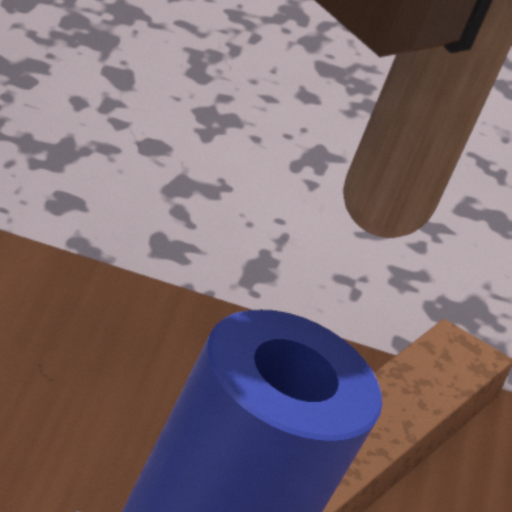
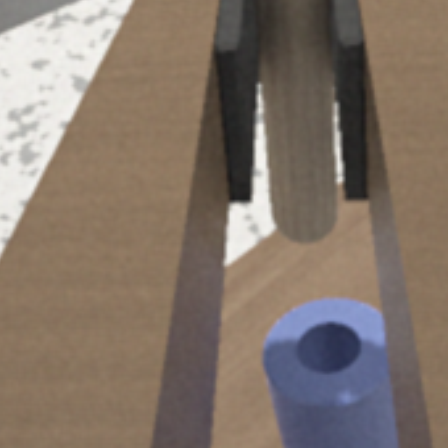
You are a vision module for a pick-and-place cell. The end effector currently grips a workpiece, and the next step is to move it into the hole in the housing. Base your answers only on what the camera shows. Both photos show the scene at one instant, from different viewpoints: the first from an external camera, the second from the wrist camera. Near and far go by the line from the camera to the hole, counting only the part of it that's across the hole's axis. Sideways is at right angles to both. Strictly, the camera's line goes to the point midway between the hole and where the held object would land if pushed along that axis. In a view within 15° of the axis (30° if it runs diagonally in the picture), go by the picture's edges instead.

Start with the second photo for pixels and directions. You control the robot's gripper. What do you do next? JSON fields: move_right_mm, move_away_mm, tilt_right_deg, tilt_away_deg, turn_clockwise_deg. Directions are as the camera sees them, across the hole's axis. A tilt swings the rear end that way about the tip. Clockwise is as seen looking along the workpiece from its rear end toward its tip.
{"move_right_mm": 0.0, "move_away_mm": -0.1, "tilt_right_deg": -6, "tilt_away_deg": 1, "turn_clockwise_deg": 0}
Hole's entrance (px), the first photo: [296, 370]
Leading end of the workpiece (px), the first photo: [376, 225]
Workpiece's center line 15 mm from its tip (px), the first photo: [430, 100]
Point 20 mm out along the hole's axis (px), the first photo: [378, 220]
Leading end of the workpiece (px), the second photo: [305, 235]
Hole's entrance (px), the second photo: [328, 346]
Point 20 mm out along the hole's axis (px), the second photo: [305, 231]
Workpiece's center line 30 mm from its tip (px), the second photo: [293, 29]
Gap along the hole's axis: 0.0194 m
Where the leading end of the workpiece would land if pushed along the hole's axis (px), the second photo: [328, 346]
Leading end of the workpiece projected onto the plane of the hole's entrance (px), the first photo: [296, 370]
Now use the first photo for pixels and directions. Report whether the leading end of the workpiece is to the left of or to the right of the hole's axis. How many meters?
Right, 0.0001 m
